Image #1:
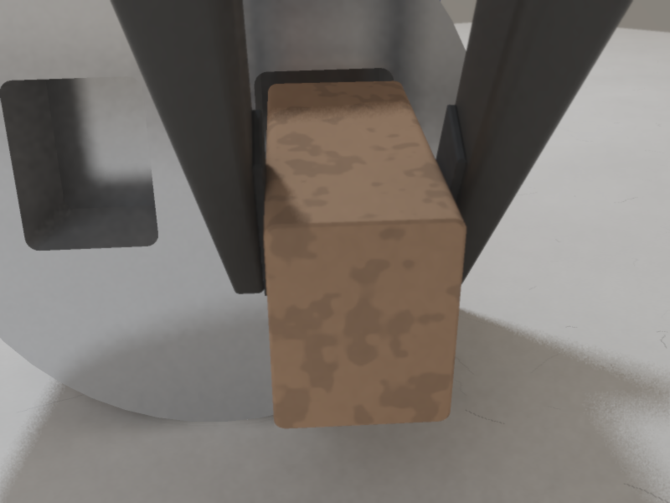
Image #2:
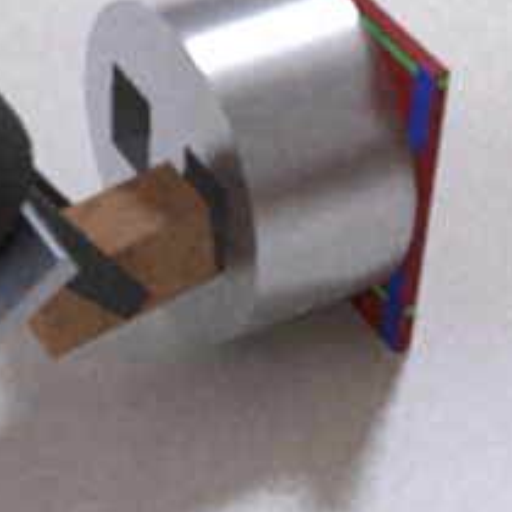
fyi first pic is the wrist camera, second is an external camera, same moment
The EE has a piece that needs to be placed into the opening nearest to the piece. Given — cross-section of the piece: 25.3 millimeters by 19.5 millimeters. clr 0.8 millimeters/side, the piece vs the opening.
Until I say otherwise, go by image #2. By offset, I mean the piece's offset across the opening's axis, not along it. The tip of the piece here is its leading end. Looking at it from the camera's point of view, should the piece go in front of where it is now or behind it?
behind

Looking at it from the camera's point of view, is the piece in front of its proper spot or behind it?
front

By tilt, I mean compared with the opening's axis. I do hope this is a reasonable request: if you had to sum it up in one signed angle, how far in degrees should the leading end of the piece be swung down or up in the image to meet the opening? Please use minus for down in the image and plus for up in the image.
-7°

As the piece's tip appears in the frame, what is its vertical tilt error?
Tip tilted up

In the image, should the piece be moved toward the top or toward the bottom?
Top

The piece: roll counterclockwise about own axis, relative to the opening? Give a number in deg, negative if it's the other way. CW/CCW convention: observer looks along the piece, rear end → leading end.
-1

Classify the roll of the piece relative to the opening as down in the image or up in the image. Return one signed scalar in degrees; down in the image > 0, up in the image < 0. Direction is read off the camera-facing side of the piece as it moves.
+1

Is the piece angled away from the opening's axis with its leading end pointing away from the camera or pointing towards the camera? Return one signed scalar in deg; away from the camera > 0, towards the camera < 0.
-6

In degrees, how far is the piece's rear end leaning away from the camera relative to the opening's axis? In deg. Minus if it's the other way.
+6
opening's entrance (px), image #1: (326, 157)
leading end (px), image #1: (335, 163)
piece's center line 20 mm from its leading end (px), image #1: (346, 223)
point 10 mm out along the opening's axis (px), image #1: (329, 174)
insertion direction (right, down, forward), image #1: [-0.05, -0.35, 0.94]
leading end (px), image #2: (193, 218)
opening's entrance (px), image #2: (204, 210)
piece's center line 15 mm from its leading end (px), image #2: (138, 245)
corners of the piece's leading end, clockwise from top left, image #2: (167, 157), (209, 205), (218, 279), (177, 230)
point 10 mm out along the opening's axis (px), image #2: (167, 223)
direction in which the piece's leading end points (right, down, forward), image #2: [0.84, -0.38, 0.37]
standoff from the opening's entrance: 3.8 mm
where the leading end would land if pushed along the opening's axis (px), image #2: (206, 213)
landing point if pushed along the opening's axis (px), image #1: (334, 157)
